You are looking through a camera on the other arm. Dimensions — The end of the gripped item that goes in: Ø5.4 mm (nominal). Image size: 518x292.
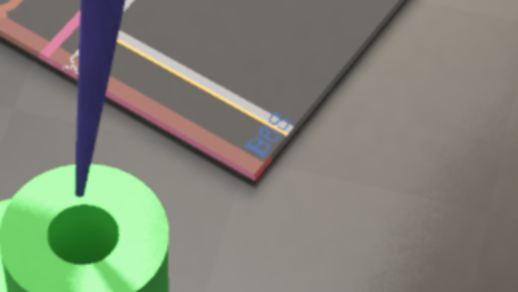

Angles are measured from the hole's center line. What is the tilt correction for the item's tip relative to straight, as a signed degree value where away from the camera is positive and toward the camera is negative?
-2.0°
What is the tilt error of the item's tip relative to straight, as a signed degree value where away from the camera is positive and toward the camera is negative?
+2.0°
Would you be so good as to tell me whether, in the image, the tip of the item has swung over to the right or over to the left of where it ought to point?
It has swung 6.5° over to the left.
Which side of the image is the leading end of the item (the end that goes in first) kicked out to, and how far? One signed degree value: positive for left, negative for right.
6.5°
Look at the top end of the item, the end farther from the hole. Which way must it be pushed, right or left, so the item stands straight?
Left
